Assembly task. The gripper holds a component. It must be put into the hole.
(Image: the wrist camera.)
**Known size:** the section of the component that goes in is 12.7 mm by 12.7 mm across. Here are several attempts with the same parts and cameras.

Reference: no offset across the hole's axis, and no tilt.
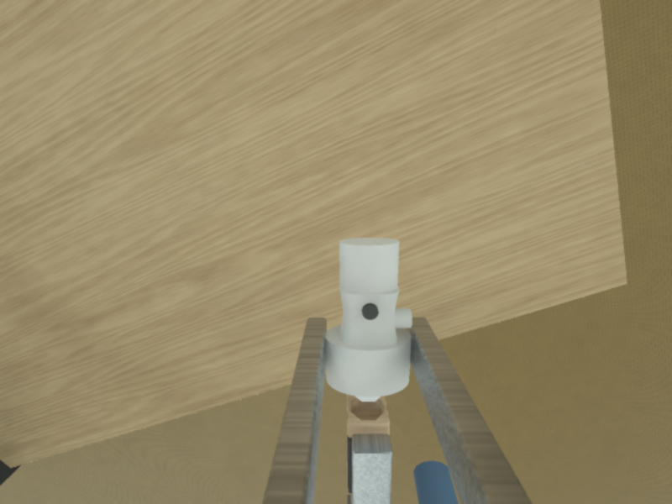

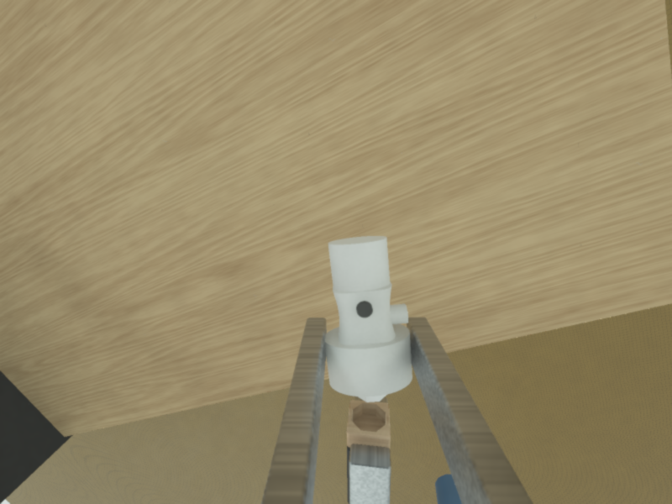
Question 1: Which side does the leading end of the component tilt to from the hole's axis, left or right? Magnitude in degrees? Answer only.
Right, 6 deg
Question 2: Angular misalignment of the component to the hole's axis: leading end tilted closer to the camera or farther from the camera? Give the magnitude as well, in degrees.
Closer, 2 deg
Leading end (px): x=371, y=390
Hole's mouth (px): x=368, y=416
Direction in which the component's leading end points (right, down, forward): [0.11, 0.97, 0.21]

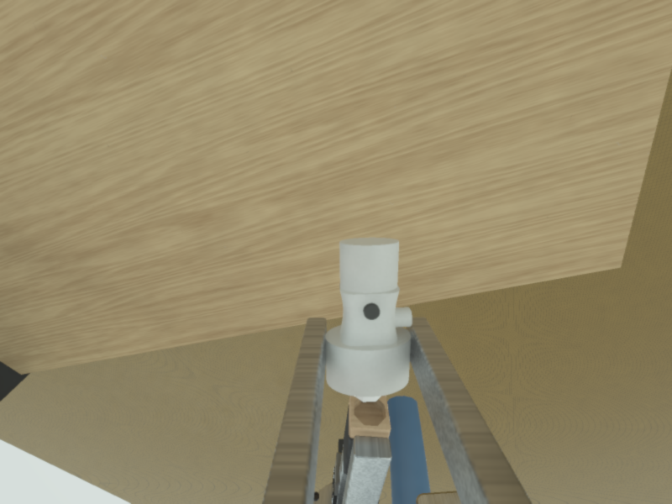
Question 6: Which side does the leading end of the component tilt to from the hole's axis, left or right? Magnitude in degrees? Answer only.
Right, 8 deg
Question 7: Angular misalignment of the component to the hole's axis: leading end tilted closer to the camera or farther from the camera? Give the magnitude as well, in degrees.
Closer, 11 deg
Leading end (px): x=367, y=390
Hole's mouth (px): x=369, y=409
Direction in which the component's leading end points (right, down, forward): [0.02, 0.97, 0.25]
